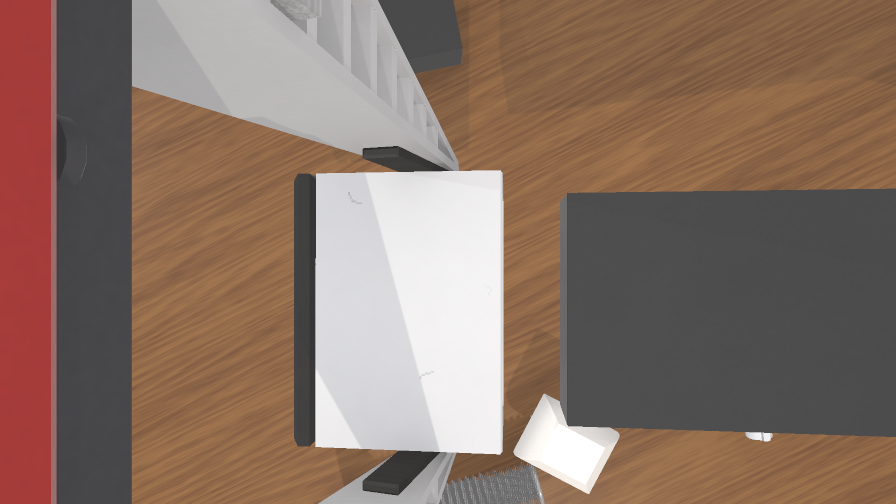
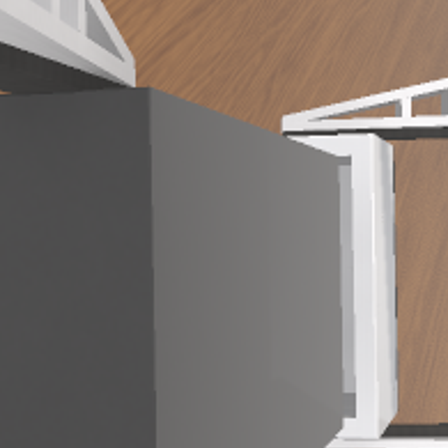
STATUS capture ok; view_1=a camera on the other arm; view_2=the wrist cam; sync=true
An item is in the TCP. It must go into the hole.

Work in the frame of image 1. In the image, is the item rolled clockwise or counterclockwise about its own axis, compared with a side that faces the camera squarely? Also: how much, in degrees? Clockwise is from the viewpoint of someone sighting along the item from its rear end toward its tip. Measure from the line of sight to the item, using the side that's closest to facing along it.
counterclockwise, 5°

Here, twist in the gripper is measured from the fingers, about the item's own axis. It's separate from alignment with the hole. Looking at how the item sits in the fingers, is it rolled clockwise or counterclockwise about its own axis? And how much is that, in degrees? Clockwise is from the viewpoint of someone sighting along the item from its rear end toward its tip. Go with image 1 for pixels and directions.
0°

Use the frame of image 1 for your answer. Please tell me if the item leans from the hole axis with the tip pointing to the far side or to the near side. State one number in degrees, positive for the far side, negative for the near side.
0

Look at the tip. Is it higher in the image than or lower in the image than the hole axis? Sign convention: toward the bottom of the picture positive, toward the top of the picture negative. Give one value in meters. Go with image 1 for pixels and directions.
-0.0003

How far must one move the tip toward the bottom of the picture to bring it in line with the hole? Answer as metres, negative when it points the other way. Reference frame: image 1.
+0.0003
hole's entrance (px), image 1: [503, 306]
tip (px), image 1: [563, 306]
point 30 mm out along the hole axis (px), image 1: [642, 308]
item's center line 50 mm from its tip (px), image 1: [805, 308]
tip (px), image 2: [293, 291]
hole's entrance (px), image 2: [305, 286]
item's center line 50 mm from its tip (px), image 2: [233, 308]
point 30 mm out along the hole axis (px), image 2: [276, 294]
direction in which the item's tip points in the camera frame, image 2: [0.29, -0.01, 0.96]
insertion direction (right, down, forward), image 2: [0.29, -0.01, 0.96]
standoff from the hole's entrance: 0.0132 m
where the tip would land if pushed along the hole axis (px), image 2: [305, 288]
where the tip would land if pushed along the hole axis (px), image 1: [503, 305]
